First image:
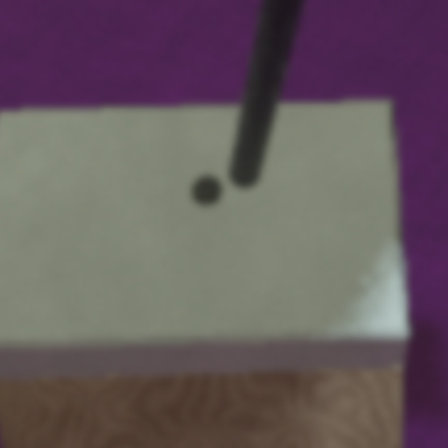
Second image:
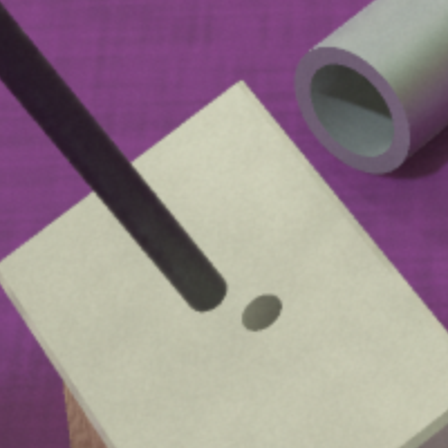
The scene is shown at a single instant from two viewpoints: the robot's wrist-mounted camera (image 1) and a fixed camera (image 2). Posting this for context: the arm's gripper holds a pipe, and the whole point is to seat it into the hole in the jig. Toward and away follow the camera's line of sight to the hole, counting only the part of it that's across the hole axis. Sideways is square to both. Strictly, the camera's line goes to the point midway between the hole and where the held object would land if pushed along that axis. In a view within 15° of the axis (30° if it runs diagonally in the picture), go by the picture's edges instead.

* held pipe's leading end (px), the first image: (244, 172)
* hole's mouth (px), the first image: (206, 190)
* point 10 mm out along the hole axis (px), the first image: (202, 170)
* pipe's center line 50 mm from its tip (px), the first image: (273, 41)
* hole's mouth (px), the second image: (261, 312)
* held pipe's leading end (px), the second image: (207, 292)
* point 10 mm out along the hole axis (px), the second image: (230, 272)
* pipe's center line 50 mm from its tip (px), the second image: (53, 105)
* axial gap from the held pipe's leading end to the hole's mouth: 18 mm
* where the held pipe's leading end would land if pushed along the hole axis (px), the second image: (264, 365)
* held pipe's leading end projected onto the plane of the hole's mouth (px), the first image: (250, 209)

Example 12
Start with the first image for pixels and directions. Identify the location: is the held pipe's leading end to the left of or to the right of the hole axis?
right

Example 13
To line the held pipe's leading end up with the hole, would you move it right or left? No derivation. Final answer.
left

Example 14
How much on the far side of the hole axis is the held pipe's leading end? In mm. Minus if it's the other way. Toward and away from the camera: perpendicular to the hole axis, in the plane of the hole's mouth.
-6

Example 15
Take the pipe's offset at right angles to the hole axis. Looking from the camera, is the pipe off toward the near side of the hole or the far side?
Near side

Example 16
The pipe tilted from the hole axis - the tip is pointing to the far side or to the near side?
far side

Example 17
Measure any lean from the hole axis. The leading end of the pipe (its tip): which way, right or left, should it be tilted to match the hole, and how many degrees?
Right, 8°
